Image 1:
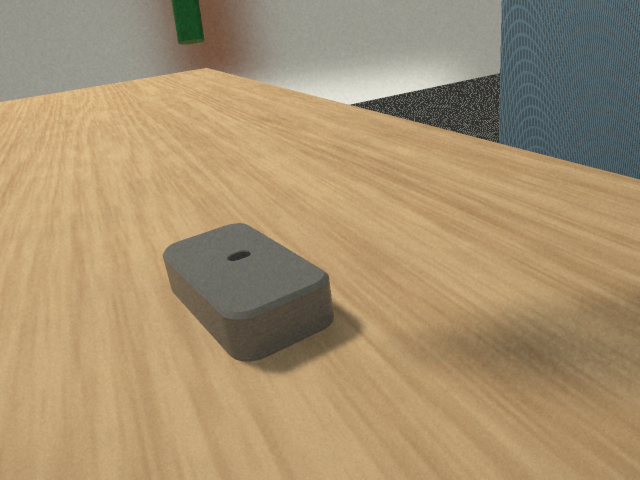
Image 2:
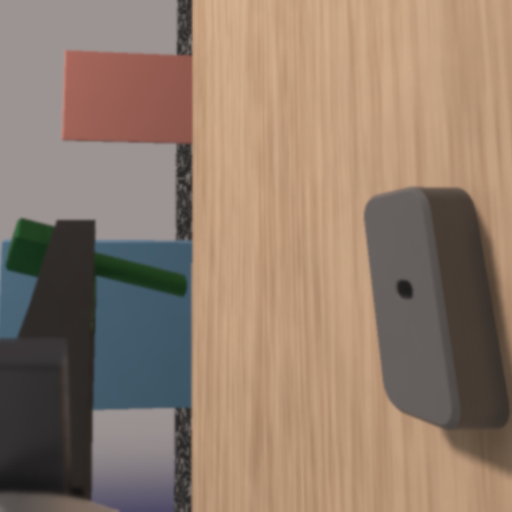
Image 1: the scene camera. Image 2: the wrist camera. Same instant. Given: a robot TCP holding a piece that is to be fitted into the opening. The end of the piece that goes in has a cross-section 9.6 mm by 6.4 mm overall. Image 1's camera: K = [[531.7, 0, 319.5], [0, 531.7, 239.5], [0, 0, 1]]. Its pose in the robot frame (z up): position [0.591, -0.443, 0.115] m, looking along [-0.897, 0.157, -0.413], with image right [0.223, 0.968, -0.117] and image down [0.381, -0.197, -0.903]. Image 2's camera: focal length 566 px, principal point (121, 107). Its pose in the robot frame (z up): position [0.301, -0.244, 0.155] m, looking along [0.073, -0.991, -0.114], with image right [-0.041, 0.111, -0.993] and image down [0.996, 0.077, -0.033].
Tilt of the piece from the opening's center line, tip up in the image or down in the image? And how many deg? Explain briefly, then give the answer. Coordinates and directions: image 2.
Tip at (183, 285)
50 mm back along its center line: (53, 253)
If it were straight, that would be at (46, 286)
The difference has a component of 32.4 px up in the image
At about 2.92 px/mm, that's 32.4 / 2.92 = 11.1 mm
Its tail end leans asin(11.1 / 50) = 13° that way, so its tip points down in the image
Answer: 13° down
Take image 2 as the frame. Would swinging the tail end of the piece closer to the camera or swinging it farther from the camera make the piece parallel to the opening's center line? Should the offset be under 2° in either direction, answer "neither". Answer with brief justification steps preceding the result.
If it were straight, the piece would be seen about 77° from end-on
It's seen about 69° from end-on
Its tail end leans 77 - 69 = 8° closer to the camera, so its tip points farther from the camera
Answer: farther
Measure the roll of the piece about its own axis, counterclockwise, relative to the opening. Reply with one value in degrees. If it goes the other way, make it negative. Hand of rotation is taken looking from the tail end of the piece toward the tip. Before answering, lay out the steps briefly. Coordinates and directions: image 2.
Across its tip, its midline runs from (180, 292) to (186, 278)
Matched to the opening, that would run from (181, 294) to (184, 276)
So it's rolled about 34° clockwise
Answer: -34
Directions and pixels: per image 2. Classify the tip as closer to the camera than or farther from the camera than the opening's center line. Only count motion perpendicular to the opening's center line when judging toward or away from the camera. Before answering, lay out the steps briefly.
Image 2: tip at (183, 285), opening at (404, 289)
Image 1: tip at (191, 41), opening at (239, 255)
Let g be the gap along the axis, d the offset away from image 2's camera, and s the offset downward in image 2
s ≈ -1.8 mm
In image 2 it looks 73.6 mm out along the axis: 0.85 g + 0.53 d = 73.6
In image 1 it looks -1.7 mm across the axis (right is positive): -0.92 d + 0.38 s = -1.7
Solving: g = 85.9 mm, d = 1.1 mm
Answer: farther
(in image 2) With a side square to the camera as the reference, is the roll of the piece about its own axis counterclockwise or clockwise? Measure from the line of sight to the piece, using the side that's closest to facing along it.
clockwise
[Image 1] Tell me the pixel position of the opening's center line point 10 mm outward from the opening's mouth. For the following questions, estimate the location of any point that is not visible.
(234, 234)
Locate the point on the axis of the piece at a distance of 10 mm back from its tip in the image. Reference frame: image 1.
(187, 12)
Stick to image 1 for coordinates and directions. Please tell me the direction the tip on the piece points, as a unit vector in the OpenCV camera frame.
[0.12, 0.98, 0.16]
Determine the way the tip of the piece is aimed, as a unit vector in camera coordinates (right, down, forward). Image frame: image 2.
[0.94, 0.29, 0.18]
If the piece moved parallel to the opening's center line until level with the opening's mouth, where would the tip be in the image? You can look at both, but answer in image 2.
(401, 285)
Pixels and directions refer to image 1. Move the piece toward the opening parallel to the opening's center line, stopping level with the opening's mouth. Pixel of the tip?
(235, 254)
